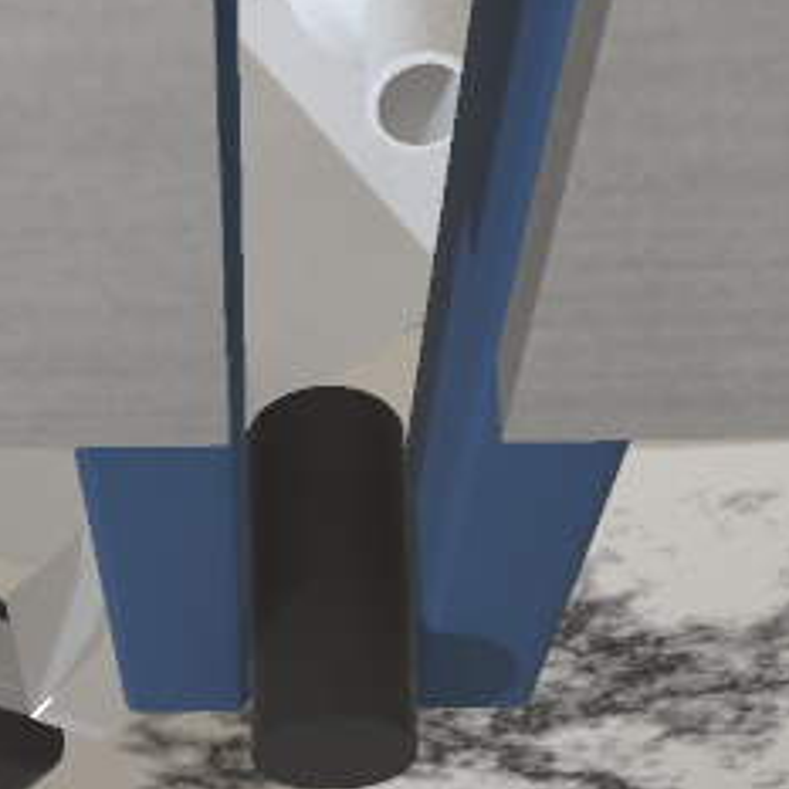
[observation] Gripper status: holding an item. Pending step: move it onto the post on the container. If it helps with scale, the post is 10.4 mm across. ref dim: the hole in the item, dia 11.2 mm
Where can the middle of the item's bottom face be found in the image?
x=325, y=439
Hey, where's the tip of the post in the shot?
x=423, y=105
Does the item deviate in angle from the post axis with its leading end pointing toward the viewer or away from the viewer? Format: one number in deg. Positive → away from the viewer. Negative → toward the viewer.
1
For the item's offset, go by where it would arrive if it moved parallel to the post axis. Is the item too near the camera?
No
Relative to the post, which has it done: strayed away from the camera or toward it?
away
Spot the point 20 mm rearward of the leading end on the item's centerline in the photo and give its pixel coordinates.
x=331, y=636
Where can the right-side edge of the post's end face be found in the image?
x=479, y=99
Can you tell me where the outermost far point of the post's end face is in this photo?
x=423, y=153
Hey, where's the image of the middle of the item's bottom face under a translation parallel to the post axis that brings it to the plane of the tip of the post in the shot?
x=316, y=159
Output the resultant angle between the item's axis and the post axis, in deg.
1
